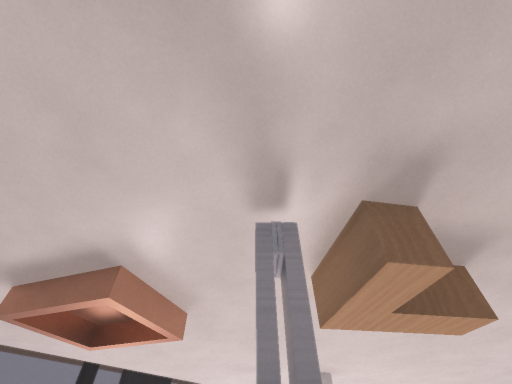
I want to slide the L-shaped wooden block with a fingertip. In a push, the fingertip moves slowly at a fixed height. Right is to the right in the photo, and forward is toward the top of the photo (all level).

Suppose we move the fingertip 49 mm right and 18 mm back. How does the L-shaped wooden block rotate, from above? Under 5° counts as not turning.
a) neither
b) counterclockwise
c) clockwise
c

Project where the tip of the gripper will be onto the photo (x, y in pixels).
(368, 254)

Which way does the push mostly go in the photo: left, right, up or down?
right

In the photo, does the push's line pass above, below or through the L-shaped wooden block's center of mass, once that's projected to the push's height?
Above it
